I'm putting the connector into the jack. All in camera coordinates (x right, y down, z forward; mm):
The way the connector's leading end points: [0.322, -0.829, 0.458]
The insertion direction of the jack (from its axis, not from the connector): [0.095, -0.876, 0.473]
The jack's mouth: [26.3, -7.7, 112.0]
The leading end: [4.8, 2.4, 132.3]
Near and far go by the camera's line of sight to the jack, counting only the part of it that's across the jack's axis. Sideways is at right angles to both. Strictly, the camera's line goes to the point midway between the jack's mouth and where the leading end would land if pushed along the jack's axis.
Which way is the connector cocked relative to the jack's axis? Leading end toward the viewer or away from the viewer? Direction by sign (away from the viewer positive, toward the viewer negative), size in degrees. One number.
2

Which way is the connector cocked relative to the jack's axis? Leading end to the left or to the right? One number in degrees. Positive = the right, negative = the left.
13

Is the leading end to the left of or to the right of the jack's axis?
left

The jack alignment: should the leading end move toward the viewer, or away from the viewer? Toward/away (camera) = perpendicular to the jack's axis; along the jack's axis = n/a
toward
